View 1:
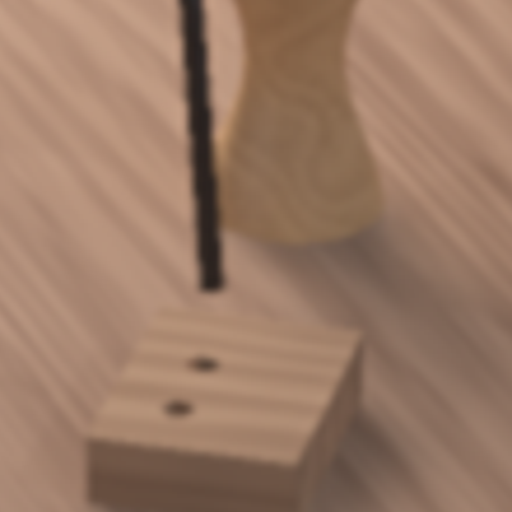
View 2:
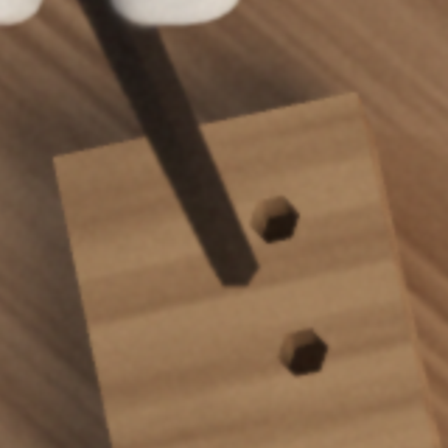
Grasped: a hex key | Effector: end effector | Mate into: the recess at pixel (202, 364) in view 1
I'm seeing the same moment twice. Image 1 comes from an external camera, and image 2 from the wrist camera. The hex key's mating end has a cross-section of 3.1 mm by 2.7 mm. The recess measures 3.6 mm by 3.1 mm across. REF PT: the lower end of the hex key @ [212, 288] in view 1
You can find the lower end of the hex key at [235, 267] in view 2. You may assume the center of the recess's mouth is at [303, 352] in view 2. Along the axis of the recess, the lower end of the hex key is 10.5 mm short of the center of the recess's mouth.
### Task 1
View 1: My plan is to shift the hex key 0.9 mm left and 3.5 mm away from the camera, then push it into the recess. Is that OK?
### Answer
No. Tilt the hex key's top 4.1 degrees right, pivoting on its tip. Turn it 12.5 degrees counterclockwise, as seen from its top. Then make that move, and push it straight in.
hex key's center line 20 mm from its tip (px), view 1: [199, 110]
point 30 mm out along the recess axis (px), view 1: [205, 96]
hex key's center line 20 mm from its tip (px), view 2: [175, 138]
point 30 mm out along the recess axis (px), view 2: [200, 210]
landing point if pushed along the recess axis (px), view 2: [268, 312]
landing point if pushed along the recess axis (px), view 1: [211, 381]
